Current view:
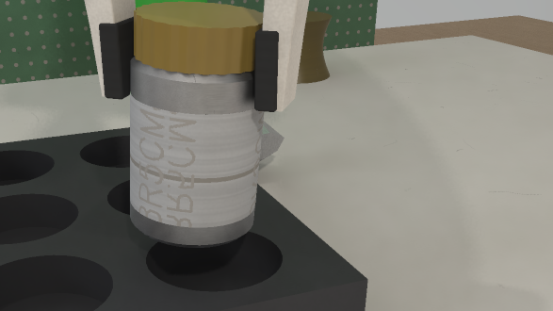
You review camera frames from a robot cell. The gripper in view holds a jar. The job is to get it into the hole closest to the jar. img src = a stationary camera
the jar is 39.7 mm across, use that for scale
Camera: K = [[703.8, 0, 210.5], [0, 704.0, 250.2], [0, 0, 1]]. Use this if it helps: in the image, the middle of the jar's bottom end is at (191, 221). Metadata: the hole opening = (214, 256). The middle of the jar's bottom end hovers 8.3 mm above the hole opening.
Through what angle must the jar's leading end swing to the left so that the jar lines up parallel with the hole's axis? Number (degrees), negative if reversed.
-4
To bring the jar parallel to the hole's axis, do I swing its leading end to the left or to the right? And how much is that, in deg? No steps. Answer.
4 degrees right
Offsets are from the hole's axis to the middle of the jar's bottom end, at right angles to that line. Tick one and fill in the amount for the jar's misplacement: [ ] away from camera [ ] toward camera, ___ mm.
Away from camera, 9.0 mm
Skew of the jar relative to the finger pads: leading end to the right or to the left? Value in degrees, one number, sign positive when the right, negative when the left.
-4
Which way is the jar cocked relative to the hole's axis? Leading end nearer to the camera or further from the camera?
further
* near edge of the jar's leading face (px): (191, 247)
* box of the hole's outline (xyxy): [146, 227, 282, 291]
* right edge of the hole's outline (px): (282, 255)
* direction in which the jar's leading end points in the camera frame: [-0.06, 0.87, 0.48]
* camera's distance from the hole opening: 22.3 cm
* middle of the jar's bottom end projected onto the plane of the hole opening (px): (192, 244)
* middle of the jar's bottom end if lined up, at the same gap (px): (213, 233)
